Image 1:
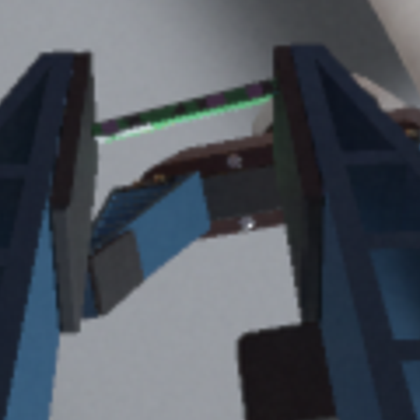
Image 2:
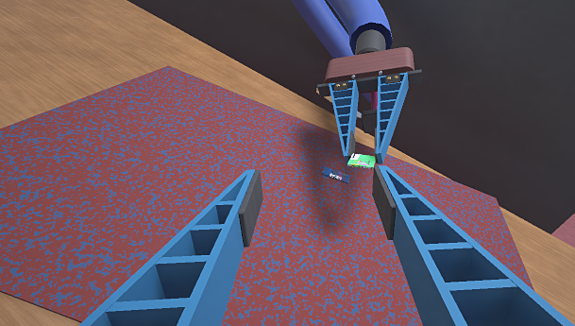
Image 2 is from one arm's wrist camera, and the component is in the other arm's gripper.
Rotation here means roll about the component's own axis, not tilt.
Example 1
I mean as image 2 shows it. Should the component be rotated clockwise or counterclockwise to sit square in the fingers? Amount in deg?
12.1 deg counterclockwise
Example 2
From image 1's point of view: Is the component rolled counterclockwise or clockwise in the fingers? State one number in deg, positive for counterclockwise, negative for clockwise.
12.1
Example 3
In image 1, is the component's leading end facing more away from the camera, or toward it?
away
